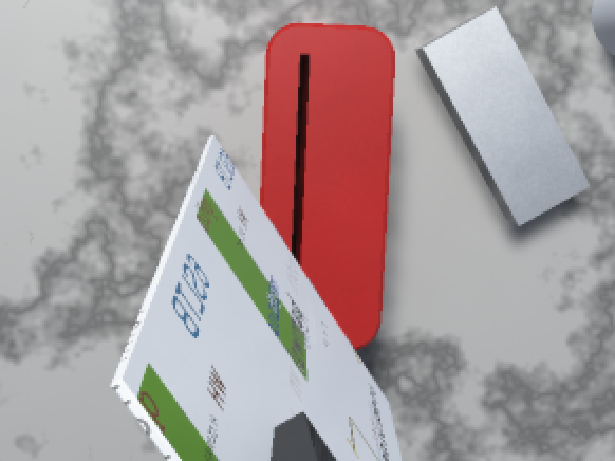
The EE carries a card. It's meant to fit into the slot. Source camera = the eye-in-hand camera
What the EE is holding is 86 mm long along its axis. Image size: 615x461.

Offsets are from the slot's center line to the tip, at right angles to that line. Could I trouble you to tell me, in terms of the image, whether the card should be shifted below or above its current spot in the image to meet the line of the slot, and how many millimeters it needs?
Above, 9.1 mm

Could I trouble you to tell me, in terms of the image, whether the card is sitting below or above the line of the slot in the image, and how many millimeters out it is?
Below, 9.1 mm

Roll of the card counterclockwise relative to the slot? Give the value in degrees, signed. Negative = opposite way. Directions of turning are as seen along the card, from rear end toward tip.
34

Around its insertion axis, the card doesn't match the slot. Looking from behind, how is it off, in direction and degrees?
Counter-clockwise by 34°

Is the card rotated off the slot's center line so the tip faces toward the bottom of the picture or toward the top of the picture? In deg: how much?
up, 8 degrees

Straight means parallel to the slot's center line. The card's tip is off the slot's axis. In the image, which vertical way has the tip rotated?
Up

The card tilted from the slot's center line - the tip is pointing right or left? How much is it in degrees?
right, 1 degree
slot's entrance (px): (298, 192)
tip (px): (302, 274)
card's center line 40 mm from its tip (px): (308, 386)
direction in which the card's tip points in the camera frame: [-0.03, -0.25, 0.97]
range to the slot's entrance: 19.0 cm
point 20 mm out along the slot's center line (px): (302, 204)
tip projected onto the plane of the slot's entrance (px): (296, 236)
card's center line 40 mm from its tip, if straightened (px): (312, 342)
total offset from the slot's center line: 9.1 mm
